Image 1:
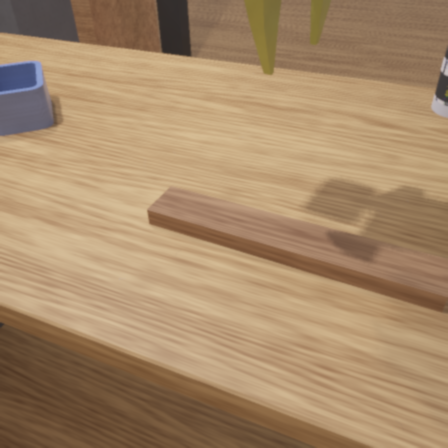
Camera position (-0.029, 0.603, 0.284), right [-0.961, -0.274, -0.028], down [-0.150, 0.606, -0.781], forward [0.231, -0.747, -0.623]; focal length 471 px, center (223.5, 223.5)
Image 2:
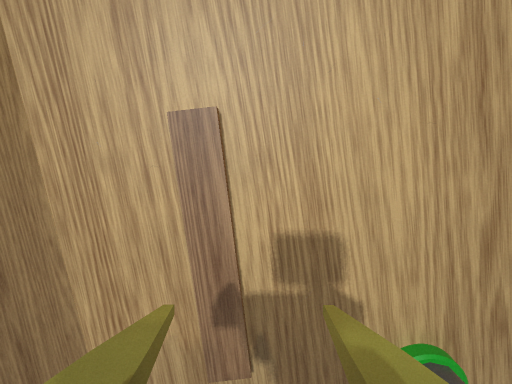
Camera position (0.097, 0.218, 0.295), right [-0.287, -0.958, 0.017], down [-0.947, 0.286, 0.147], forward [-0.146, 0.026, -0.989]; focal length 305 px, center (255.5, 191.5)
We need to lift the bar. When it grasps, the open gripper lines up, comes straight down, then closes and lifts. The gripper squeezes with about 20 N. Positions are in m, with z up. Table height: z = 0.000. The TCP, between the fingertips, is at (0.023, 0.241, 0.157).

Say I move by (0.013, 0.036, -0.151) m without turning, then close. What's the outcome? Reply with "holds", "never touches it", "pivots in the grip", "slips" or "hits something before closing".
holds
